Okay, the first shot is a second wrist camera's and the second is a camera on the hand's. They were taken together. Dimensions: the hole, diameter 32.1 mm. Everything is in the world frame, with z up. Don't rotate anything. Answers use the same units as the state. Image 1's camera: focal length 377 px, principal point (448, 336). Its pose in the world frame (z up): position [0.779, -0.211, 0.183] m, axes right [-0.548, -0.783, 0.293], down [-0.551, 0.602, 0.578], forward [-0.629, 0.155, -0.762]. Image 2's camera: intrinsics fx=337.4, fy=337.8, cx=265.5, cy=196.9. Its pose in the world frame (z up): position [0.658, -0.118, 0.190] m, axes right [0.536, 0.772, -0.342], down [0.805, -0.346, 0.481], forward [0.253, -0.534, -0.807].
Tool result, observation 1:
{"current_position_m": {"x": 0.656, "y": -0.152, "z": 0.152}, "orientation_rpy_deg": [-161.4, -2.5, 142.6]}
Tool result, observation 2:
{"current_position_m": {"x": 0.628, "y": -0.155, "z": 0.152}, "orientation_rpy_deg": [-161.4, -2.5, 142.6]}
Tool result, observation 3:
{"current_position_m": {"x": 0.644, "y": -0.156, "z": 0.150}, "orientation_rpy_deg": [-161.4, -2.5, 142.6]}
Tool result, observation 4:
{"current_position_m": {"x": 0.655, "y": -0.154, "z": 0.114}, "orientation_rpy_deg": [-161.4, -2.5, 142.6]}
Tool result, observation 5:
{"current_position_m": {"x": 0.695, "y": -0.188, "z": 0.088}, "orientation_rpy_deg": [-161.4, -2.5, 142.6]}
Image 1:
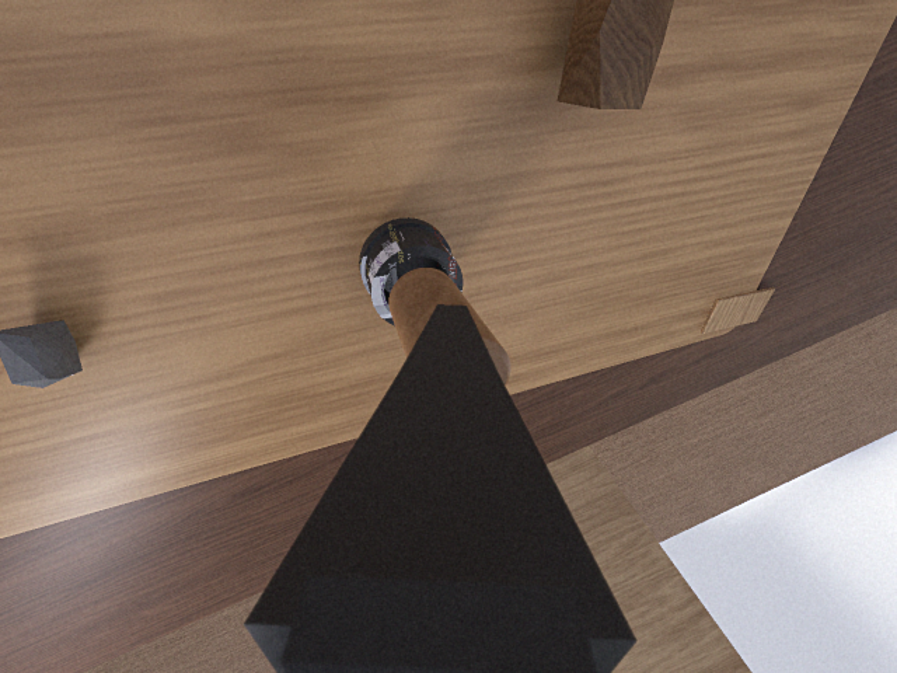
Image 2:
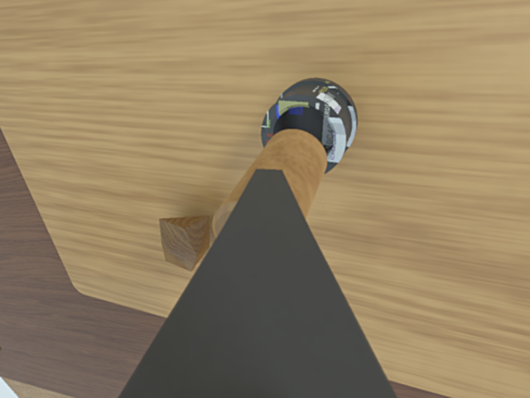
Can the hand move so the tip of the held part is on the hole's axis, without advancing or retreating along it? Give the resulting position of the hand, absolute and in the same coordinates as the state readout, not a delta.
{"x": 0.691, "y": -0.187, "z": 0.088}
